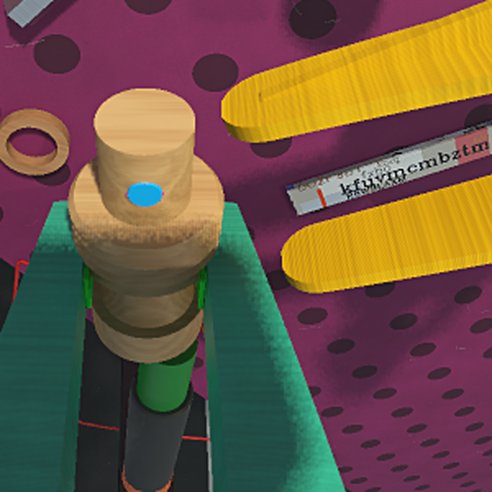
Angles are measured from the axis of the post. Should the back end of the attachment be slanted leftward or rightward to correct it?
It should be slanted rightward.

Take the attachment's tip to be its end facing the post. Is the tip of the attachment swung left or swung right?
It's swung right.

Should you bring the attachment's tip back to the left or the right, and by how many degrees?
The left, 4°

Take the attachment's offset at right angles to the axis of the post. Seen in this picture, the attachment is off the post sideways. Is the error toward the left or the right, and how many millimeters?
Toward the left, 5.1 mm

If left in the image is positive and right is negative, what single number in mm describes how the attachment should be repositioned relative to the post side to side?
-5.1 mm

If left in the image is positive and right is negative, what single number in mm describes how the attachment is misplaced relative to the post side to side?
+5.1 mm

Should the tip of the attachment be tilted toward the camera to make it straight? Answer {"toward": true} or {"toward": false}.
{"toward": true}
